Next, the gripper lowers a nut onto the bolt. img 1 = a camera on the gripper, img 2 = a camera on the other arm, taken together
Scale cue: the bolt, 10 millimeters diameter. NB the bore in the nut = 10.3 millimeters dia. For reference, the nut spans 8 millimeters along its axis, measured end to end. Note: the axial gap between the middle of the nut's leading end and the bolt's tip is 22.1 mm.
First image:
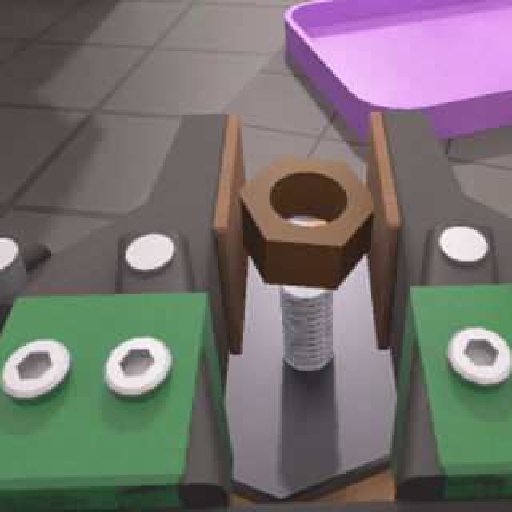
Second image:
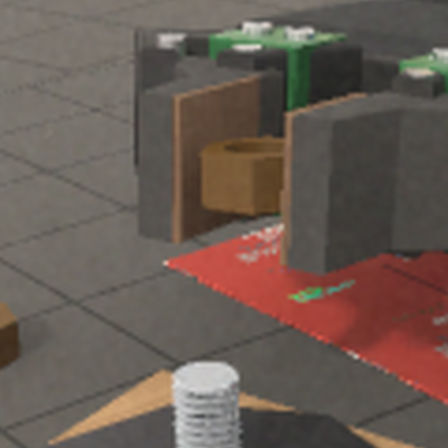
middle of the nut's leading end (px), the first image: (304, 242)
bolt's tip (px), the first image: (306, 278)
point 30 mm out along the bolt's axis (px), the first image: (301, 132)
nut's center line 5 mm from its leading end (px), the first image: (306, 216)
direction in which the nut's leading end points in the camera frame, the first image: [-0.07, 0.79, 0.60]
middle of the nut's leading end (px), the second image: (261, 202)
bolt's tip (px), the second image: (205, 375)
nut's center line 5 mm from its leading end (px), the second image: (260, 170)
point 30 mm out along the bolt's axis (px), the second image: (197, 185)
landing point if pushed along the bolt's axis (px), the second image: (263, 334)
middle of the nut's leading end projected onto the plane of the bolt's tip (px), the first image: (308, 352)
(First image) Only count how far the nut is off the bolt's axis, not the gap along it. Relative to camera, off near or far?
Near
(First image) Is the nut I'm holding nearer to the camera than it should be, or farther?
It's nearer than it should be.
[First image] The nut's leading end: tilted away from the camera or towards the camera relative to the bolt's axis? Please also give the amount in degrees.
away, 6.6°
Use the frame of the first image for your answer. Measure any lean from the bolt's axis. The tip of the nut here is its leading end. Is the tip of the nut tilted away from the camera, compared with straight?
Yes
